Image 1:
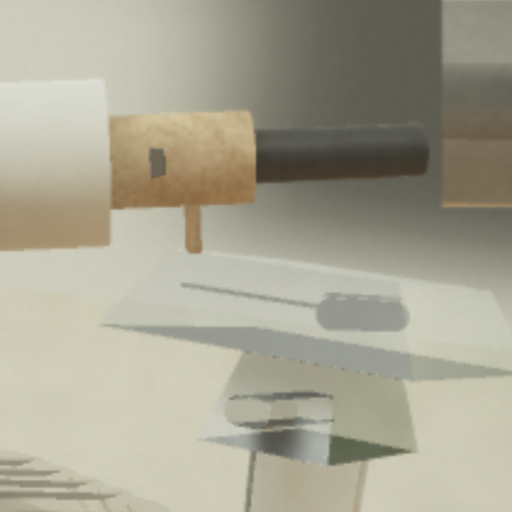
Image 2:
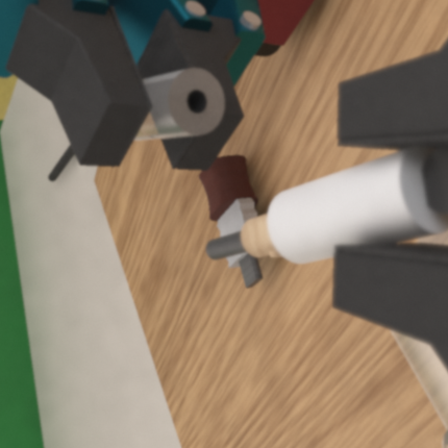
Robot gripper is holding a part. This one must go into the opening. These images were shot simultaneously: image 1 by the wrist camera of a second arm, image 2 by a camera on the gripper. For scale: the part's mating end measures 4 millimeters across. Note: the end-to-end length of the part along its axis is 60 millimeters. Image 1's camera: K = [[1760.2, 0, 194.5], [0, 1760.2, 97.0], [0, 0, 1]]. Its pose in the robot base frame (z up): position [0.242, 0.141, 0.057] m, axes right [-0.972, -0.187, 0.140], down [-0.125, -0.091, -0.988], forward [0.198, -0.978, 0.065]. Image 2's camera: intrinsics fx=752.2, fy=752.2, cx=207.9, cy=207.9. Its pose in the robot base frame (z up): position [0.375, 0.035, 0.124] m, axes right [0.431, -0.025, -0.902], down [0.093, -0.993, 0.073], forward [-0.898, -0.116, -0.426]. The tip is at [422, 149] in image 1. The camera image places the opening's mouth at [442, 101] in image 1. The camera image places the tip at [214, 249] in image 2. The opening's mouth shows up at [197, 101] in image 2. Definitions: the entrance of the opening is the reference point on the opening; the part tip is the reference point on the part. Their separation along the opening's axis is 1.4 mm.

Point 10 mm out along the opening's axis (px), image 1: [271, 101]
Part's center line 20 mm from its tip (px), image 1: [152, 161]
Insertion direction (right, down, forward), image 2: [-0.54, -0.03, 0.84]
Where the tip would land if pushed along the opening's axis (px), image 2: [210, 249]
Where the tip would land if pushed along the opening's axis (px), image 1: [441, 150]

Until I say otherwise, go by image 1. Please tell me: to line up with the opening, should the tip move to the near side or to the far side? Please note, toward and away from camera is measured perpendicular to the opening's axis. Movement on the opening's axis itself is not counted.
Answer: Near side

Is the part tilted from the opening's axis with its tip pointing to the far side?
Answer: Yes

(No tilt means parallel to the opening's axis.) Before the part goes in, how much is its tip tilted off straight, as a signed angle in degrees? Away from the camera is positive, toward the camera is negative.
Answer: +13.7°

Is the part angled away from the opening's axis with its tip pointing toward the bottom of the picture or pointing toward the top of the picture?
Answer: Up

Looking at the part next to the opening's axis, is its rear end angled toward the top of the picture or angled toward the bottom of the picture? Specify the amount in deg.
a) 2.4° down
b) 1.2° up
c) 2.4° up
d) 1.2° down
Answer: a

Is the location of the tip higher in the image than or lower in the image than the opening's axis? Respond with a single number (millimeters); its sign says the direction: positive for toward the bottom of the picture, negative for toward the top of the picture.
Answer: 3.2

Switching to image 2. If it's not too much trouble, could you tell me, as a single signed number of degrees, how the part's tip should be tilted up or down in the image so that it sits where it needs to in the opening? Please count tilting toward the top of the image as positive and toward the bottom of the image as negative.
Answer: +13.7°

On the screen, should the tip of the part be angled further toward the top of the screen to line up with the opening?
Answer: Yes

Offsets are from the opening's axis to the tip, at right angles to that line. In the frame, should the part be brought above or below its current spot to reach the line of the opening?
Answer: Above
